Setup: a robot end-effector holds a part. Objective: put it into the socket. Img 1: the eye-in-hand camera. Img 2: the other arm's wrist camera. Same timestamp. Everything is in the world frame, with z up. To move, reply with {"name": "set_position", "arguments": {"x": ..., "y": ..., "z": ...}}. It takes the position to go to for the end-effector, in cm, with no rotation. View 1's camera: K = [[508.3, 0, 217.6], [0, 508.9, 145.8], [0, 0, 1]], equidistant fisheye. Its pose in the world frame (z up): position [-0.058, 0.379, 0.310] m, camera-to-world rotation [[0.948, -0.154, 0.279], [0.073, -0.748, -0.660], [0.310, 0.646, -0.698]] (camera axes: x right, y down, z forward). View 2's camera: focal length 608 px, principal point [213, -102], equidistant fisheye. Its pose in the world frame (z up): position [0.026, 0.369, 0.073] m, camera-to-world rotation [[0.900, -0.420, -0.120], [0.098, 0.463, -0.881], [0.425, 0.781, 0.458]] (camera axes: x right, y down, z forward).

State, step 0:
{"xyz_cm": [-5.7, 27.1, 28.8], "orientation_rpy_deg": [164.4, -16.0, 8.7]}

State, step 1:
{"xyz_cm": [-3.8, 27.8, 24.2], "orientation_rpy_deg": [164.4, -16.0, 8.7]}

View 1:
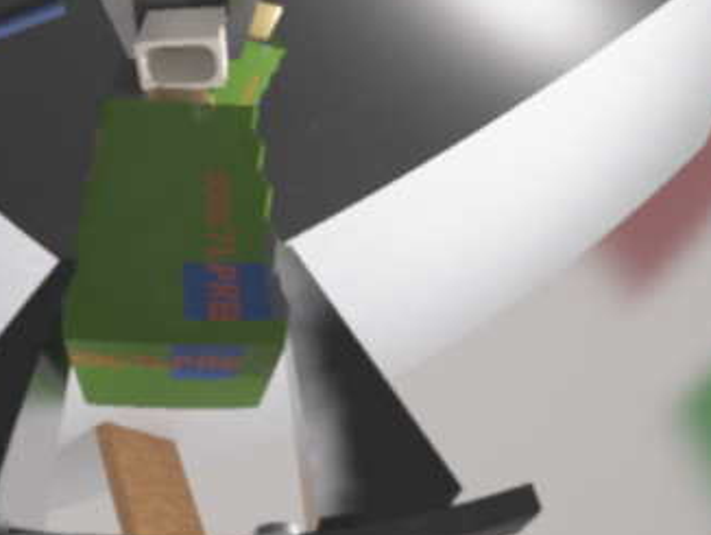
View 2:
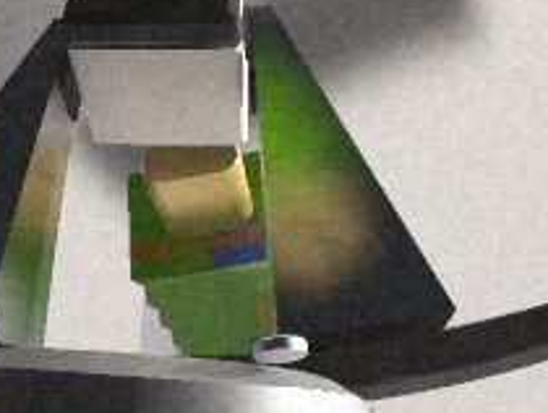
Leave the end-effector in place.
{"name": "set_position", "arguments": {"x": -3.8, "y": 27.8, "z": 24.2}}
